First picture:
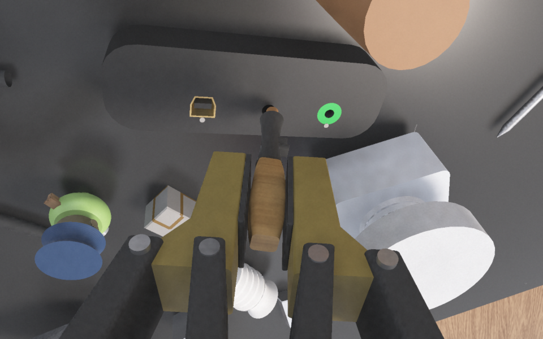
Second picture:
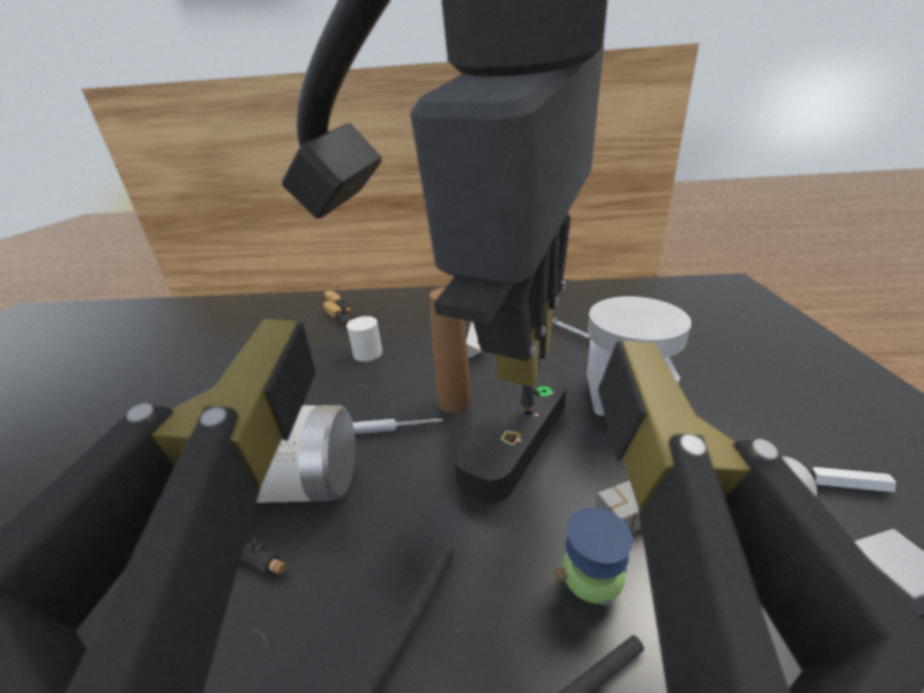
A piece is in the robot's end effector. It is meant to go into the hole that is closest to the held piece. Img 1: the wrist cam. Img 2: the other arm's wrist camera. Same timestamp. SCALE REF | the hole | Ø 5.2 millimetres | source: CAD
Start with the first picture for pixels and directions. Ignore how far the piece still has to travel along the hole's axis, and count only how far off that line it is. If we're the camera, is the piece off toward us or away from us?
toward us

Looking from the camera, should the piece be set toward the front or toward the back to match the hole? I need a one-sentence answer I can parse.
It should be set toward the back.

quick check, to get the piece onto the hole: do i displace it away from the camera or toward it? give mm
away from the camera, 0.7 mm

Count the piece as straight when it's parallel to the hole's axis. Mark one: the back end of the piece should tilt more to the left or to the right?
right

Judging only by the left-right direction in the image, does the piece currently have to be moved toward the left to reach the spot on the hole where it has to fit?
Yes

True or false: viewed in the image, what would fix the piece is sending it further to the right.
False
